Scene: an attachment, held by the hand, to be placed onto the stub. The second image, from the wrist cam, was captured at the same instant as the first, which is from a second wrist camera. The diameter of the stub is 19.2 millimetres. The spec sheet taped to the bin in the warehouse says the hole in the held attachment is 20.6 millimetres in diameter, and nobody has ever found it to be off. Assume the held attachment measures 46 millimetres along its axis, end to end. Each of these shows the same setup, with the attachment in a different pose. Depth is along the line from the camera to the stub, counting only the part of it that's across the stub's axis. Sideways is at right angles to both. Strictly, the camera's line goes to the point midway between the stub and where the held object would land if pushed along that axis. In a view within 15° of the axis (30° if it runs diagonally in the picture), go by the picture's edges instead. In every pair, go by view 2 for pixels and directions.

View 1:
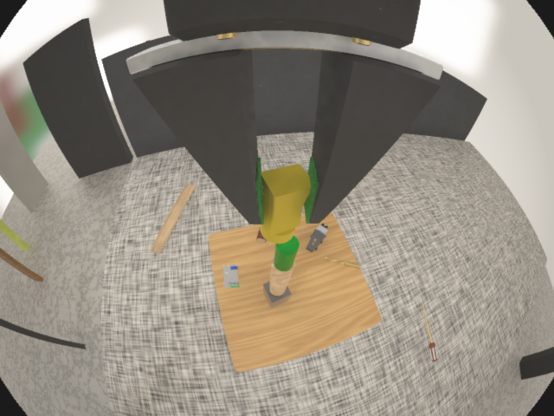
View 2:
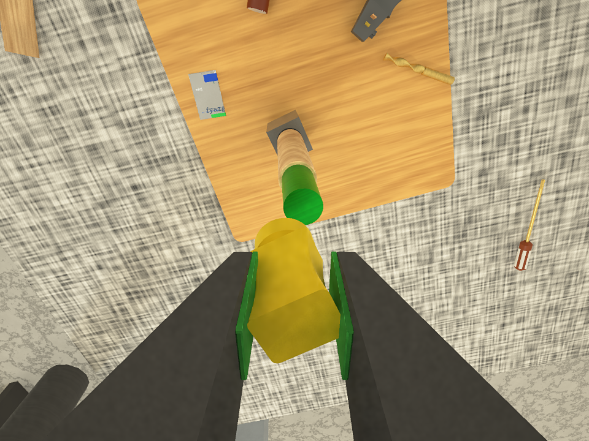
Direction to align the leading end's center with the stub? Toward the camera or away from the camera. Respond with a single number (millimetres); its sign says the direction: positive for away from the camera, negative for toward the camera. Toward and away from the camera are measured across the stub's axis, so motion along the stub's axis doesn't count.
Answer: -2.1
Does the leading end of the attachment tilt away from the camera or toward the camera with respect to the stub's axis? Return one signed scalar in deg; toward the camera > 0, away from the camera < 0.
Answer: 0
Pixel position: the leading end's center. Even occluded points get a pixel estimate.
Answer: (284, 244)
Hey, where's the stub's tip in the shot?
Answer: (303, 207)

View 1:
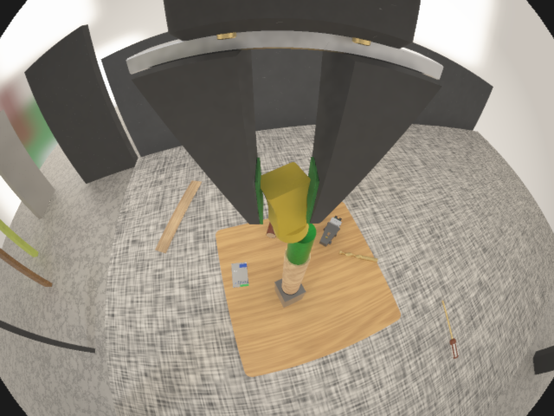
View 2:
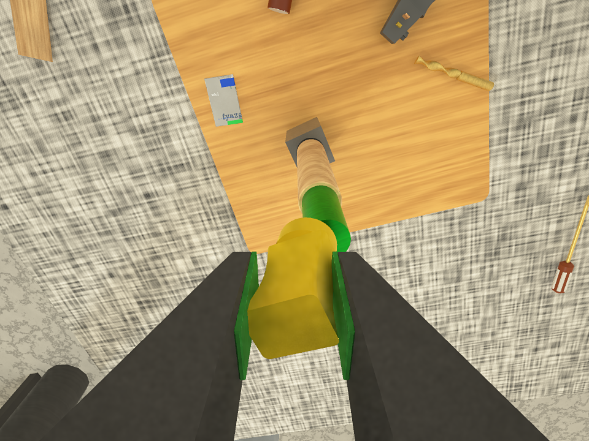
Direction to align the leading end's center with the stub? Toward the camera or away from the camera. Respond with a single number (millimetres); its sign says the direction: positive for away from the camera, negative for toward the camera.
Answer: +1.8
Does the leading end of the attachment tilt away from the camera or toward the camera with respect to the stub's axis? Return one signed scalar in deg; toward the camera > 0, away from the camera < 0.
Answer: -1
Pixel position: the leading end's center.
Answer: (307, 243)
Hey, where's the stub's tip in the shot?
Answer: (327, 240)

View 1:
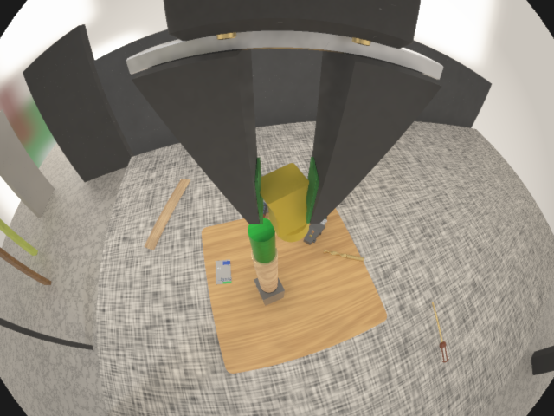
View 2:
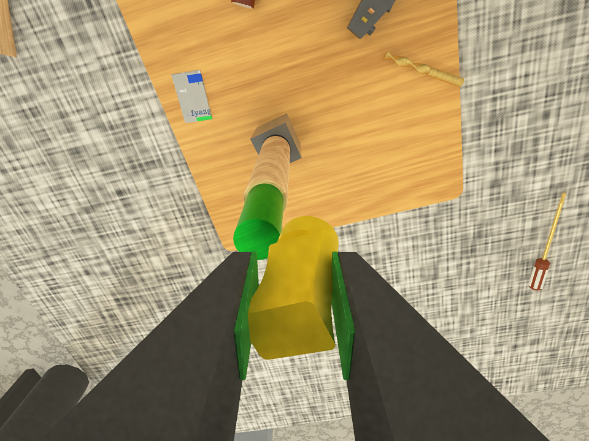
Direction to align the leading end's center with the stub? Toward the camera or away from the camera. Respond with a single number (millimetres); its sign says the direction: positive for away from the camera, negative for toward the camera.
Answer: +2.1
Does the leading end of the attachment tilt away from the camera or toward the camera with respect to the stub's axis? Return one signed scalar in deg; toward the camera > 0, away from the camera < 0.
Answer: +3
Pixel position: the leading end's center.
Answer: (309, 241)
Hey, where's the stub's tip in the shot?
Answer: (257, 240)

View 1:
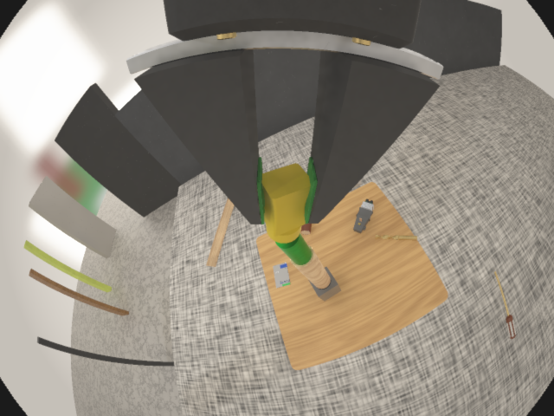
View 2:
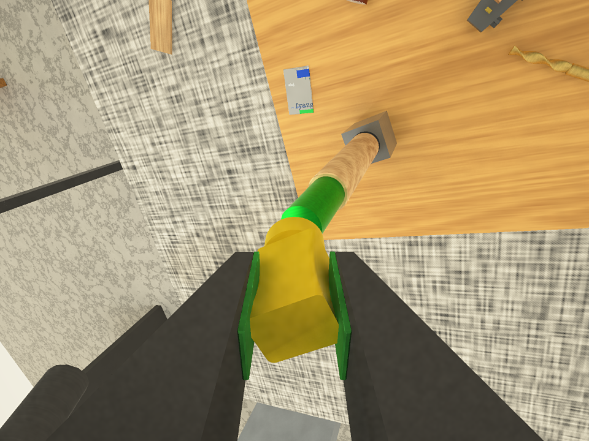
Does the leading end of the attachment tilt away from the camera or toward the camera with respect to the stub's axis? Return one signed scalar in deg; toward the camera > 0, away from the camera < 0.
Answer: -13
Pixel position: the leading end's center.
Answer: (294, 242)
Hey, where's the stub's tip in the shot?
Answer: (300, 226)
